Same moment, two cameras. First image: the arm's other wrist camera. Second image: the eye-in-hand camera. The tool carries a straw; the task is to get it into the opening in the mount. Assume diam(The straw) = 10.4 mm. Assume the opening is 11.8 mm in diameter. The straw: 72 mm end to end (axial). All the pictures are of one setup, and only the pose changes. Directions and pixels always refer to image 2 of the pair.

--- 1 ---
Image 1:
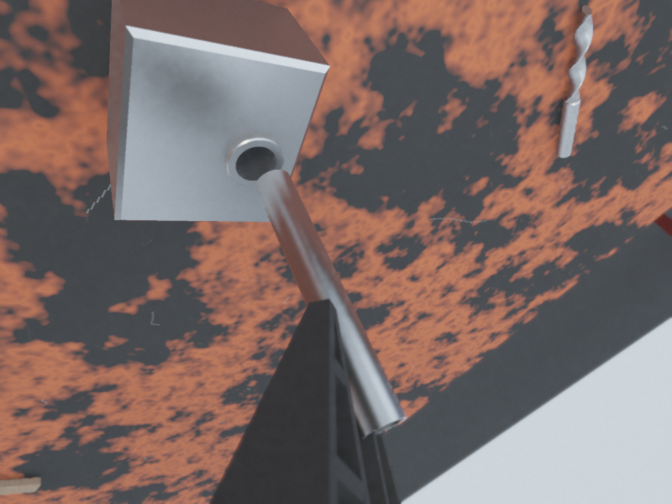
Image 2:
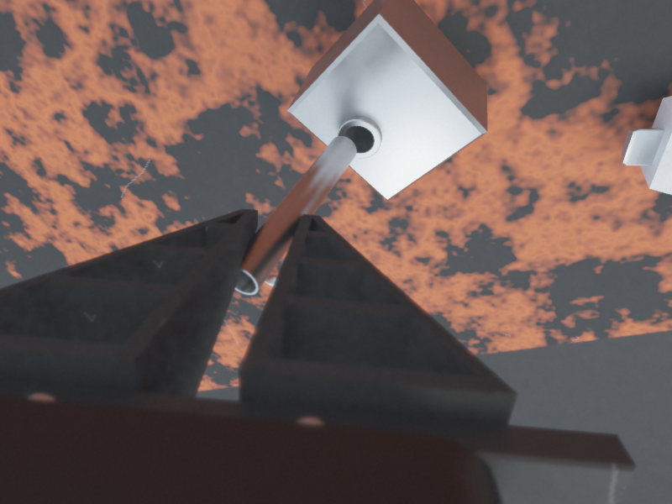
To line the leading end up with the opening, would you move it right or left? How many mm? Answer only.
4.3 mm right
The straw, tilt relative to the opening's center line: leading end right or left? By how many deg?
11° right
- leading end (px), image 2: [343, 148]
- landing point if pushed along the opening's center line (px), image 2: [346, 142]

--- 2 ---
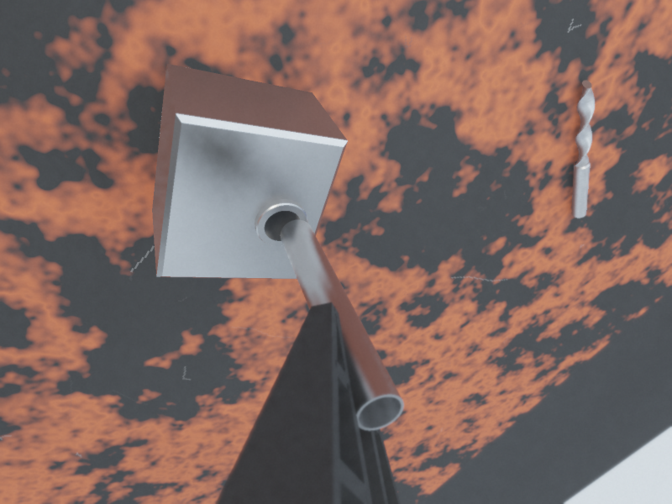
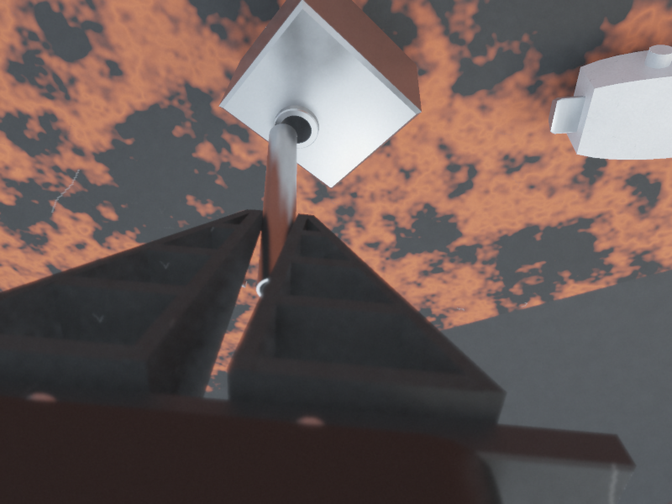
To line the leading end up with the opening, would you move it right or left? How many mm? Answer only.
4.0 mm right
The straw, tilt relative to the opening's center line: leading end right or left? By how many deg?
7° left
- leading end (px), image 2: [283, 135]
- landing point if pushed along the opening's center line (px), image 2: [283, 134]
